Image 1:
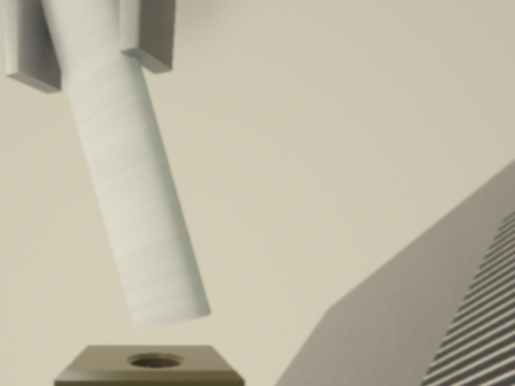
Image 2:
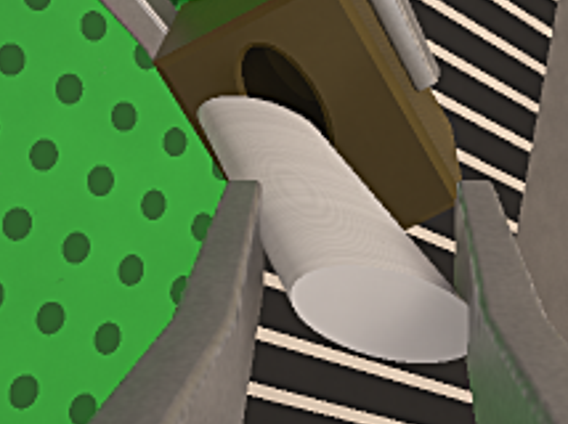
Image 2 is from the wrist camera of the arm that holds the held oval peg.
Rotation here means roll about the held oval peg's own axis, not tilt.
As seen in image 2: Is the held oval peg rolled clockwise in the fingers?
yes
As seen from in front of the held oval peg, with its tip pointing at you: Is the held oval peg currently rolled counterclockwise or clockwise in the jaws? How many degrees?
counterclockwise, 21°
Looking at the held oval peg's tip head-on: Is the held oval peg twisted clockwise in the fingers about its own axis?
no
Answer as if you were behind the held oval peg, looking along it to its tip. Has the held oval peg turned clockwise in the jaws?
yes
